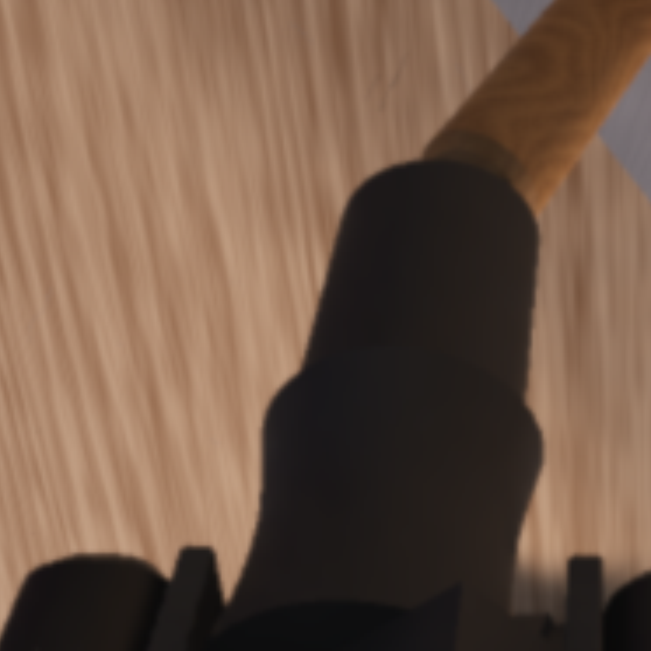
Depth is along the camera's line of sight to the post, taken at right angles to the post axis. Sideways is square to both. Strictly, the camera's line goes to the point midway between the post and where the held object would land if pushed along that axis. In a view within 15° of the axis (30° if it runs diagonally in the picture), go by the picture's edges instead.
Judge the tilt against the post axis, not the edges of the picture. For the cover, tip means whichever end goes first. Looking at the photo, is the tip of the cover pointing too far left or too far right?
It's pointing too far left.
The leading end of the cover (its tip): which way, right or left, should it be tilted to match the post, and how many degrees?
Right, 20°
